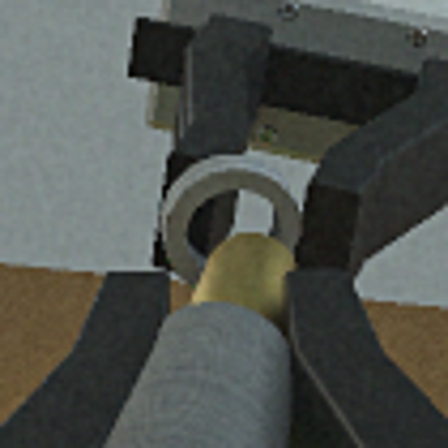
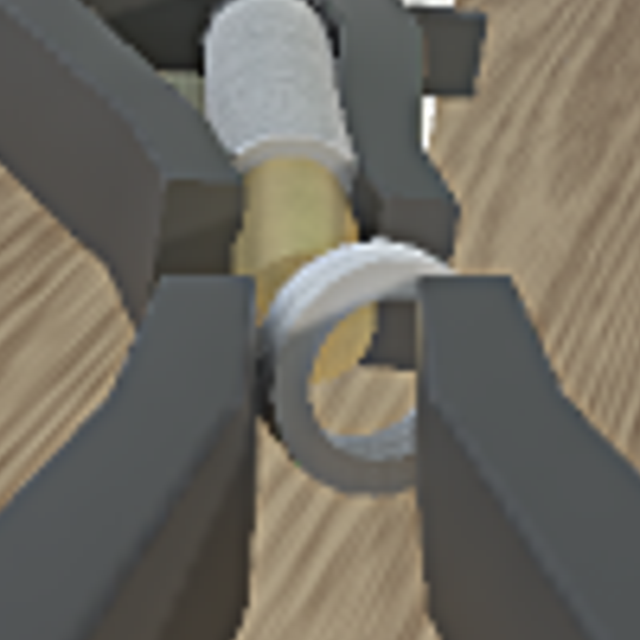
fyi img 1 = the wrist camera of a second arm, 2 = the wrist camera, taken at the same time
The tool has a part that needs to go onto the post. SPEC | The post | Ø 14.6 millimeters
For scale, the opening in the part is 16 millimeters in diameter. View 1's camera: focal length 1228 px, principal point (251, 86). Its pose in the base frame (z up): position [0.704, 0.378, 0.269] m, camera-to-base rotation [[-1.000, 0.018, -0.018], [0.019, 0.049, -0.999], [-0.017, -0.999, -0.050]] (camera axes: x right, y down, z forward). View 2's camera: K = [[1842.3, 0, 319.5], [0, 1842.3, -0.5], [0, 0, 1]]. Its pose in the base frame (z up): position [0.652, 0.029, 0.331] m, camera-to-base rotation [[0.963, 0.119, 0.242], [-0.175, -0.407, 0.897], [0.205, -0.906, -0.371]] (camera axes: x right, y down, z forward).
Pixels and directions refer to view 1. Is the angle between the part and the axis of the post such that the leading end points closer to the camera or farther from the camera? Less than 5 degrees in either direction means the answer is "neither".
neither
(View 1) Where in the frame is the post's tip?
(252, 276)
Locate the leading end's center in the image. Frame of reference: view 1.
(233, 233)
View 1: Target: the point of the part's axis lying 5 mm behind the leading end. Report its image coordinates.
(229, 220)
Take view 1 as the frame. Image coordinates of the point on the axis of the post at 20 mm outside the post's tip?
(267, 232)
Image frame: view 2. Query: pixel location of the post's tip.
(304, 319)
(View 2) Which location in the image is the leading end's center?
(364, 357)
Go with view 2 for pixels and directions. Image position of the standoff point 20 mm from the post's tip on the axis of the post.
(316, 401)
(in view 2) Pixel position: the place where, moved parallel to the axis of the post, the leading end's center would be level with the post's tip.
(353, 306)
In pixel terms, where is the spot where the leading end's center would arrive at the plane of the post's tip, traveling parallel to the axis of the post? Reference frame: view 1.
(221, 262)
